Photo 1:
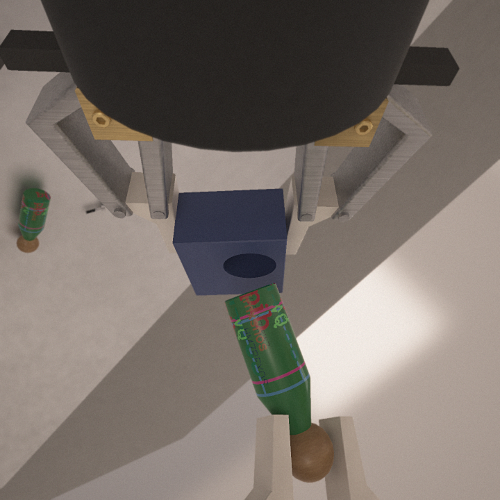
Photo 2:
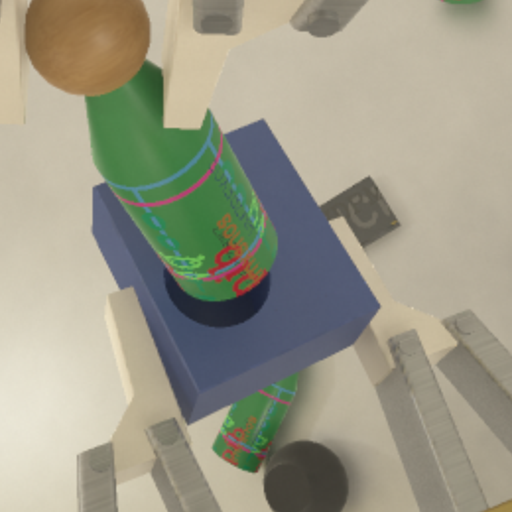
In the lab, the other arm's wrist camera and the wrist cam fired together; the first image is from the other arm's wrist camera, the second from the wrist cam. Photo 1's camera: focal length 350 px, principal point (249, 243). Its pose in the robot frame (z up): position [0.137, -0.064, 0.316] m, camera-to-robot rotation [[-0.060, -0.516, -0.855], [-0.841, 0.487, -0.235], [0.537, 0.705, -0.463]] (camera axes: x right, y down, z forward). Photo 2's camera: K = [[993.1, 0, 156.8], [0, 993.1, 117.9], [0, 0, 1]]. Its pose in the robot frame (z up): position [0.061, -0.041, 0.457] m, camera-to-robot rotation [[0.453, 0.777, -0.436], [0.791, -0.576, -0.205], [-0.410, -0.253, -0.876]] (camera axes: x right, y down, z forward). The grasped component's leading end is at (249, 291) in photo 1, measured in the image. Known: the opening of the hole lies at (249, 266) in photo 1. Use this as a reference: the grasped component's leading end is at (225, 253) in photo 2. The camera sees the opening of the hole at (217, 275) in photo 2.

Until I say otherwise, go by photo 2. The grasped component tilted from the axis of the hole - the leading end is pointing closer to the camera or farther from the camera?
closer

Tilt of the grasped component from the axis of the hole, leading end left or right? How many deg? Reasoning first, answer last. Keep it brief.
Leading end at (225, 253)
50 mm back along its center line: (128, 99)
If it were straight, that would be at (262, 132)
The difference has a component of 140.4 px left
At about 5.83 px/mm, that's 140.4 / 5.83 = 24.1 mm
Its back end leans asin(24.1 / 50) = 29° that way, so its leading end points right
So: right, 29°
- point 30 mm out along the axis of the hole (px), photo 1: (250, 333)
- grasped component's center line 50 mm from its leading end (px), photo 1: (291, 408)
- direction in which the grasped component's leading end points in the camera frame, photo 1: [-0.34, -0.93, 0.15]
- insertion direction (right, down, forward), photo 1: [-0.02, -0.86, 0.52]
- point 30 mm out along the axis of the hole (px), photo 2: (235, 216)
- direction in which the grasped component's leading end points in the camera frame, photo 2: [0.38, 0.63, 0.67]
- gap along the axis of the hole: 12.3 mm
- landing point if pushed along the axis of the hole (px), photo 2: (218, 275)
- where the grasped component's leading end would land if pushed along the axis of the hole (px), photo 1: (249, 266)
